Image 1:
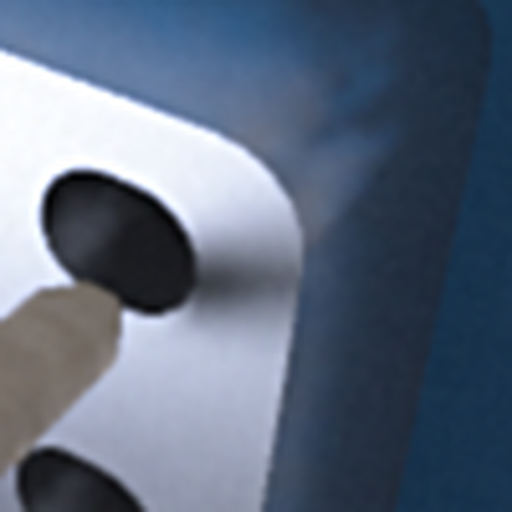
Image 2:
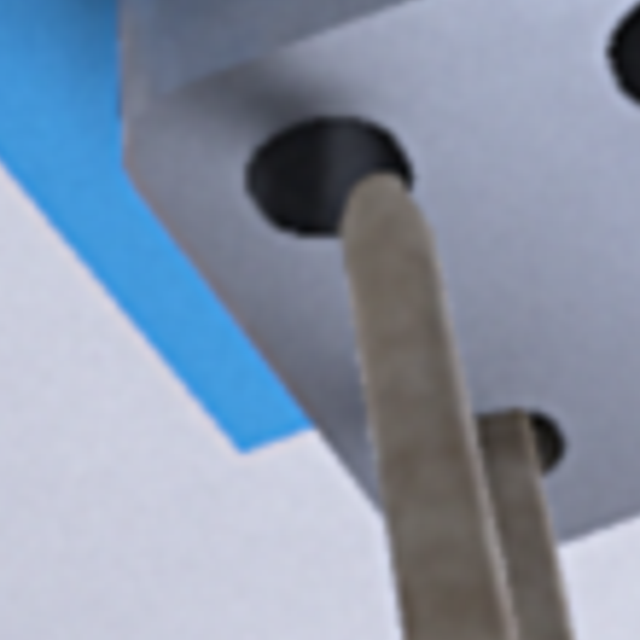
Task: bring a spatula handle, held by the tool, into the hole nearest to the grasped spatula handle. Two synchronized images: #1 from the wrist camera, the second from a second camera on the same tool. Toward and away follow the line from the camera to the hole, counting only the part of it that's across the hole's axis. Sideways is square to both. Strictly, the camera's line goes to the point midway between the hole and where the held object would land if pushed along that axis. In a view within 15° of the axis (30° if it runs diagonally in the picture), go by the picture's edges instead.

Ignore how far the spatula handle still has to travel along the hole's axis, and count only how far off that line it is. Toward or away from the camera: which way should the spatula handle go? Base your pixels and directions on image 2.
Away from the camera
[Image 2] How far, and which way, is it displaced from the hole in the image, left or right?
3.8 mm right
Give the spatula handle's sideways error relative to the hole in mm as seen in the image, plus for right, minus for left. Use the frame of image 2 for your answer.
+3.8 mm
